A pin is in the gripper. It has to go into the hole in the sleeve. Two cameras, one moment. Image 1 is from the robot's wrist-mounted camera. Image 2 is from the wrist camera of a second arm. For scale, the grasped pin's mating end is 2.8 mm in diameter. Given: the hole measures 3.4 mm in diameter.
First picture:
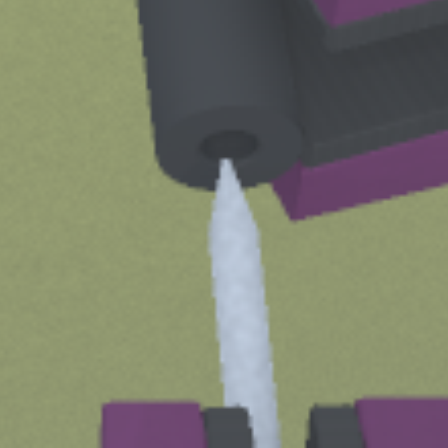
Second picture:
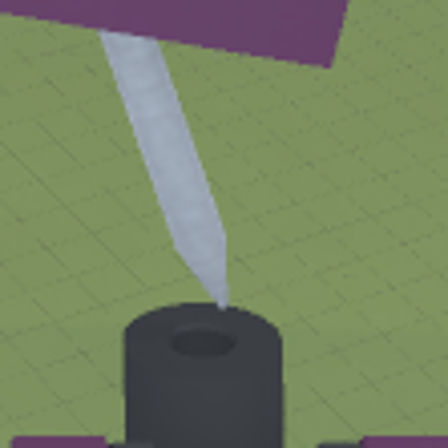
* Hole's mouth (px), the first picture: [229, 149]
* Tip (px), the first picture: [225, 159]
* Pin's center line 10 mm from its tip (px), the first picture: [243, 333]
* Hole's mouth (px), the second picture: [202, 340]
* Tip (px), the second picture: [224, 307]
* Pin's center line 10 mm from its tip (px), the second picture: [167, 149]
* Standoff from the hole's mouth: 1.6 mm
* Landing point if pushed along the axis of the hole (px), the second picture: [224, 334]
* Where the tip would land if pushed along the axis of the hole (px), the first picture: [222, 136]

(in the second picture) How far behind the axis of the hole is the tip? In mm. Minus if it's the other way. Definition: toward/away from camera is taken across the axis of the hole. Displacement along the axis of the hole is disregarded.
0.8

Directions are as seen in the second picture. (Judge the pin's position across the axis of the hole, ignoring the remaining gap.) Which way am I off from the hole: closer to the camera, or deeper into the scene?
Deeper into the scene.
